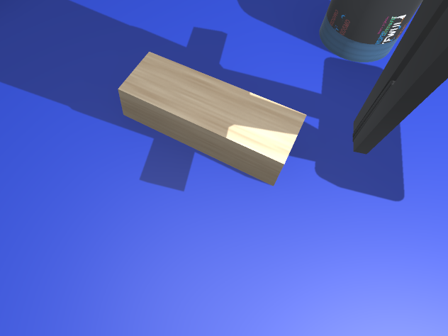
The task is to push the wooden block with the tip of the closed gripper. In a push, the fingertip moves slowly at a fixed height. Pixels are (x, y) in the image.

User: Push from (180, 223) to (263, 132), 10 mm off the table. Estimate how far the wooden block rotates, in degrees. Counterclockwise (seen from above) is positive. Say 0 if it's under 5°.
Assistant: 32
